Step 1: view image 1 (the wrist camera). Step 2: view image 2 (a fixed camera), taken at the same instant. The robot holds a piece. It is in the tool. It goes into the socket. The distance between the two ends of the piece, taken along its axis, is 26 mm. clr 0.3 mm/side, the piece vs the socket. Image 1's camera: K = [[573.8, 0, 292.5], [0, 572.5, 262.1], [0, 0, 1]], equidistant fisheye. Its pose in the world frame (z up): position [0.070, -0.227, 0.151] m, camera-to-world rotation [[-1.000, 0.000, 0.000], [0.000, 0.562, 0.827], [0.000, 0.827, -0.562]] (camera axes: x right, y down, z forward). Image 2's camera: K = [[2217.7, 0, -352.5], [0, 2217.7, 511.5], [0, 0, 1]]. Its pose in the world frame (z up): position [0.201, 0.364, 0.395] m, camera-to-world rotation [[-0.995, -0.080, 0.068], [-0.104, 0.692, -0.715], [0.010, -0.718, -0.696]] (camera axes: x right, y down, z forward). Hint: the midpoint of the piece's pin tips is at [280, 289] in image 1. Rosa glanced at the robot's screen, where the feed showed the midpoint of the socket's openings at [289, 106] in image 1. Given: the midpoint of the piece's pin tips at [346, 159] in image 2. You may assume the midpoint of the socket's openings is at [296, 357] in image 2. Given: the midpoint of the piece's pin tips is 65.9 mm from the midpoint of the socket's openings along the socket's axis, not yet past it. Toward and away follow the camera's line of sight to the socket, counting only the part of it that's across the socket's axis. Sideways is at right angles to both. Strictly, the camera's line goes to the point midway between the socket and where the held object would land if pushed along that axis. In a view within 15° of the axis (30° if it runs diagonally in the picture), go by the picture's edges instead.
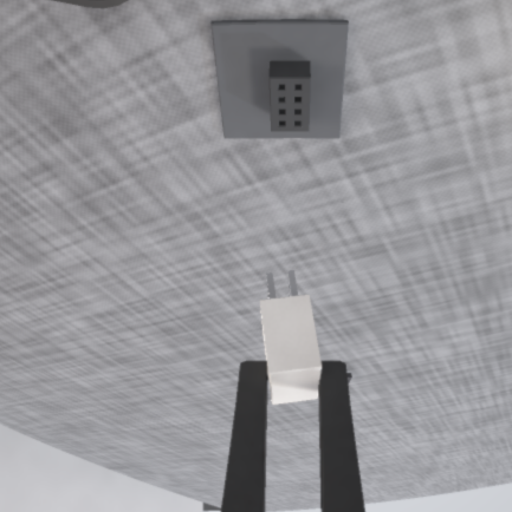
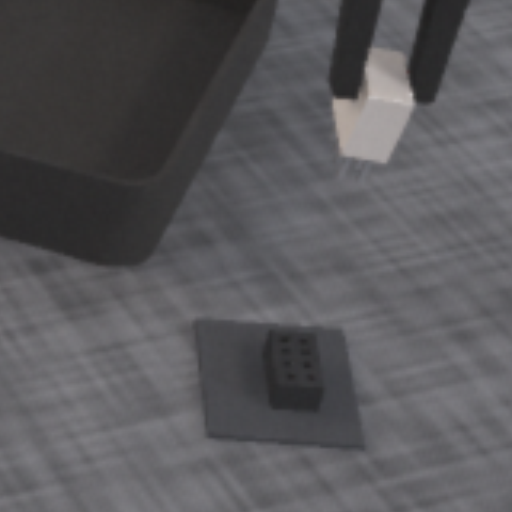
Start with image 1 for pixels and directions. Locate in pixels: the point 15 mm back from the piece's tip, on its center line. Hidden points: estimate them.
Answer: [288, 344]
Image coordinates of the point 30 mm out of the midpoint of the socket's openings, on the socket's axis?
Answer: [289, 175]
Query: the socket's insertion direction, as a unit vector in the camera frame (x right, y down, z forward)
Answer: [0.00, -0.83, 0.56]
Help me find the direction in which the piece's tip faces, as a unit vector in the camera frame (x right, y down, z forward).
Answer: [-0.14, -0.84, 0.52]
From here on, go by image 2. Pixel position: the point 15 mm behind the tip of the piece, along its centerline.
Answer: [369, 110]
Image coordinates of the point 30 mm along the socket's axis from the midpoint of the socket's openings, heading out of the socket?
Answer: [321, 268]
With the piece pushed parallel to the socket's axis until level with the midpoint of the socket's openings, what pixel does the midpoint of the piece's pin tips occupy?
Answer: [289, 362]
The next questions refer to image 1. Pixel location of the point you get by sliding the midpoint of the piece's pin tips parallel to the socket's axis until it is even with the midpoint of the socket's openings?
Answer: [283, 111]
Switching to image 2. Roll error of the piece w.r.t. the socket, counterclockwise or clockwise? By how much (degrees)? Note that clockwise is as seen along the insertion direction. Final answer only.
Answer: 0°
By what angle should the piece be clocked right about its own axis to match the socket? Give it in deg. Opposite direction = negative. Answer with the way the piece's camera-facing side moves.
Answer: 0
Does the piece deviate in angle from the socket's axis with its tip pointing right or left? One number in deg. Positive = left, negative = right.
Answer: 8
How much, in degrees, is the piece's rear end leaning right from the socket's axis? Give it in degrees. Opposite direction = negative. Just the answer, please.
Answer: 8
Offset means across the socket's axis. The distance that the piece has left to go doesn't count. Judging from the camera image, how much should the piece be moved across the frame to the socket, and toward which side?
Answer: 1.4 mm toward the right
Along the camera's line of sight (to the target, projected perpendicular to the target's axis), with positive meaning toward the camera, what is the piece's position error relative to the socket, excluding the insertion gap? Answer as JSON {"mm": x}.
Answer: {"mm": 2.8}
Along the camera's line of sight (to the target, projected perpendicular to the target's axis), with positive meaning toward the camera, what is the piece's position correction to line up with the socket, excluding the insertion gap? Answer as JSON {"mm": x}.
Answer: {"mm": -2.8}
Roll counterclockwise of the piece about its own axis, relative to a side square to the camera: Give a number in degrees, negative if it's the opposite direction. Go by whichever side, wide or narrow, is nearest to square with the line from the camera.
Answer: 21
